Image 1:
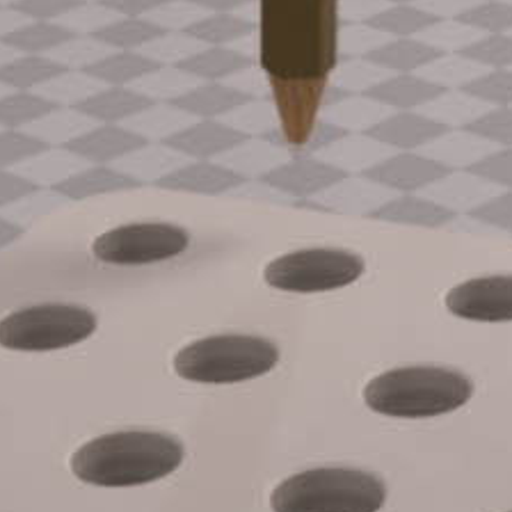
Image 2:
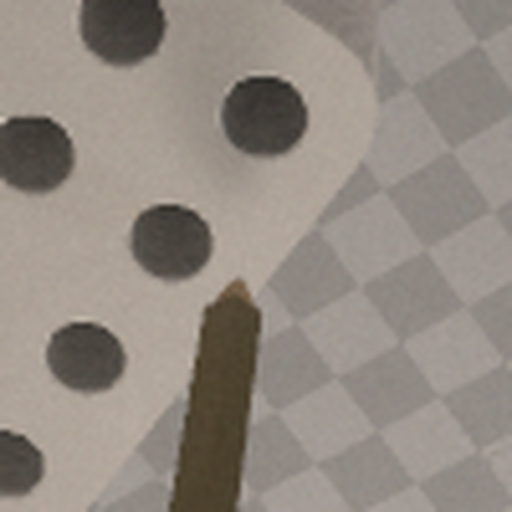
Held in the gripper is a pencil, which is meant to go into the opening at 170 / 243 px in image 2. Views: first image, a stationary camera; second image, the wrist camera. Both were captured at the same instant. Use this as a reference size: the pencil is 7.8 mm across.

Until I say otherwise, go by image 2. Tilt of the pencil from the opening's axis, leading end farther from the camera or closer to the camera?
Closer
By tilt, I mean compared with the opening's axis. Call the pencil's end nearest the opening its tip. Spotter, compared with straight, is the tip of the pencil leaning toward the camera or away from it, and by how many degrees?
Toward the camera, 4°
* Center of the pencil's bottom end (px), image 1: (296, 163)
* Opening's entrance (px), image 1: (312, 267)
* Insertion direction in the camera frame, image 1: [0.05, 0.83, 0.55]
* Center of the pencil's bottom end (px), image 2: (239, 275)
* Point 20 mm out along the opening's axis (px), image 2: (153, 318)
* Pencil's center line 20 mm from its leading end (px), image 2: (225, 367)
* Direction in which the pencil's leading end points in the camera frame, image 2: [0.12, -0.59, 0.80]
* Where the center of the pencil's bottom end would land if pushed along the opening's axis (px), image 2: (243, 247)
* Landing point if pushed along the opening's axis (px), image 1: (301, 230)
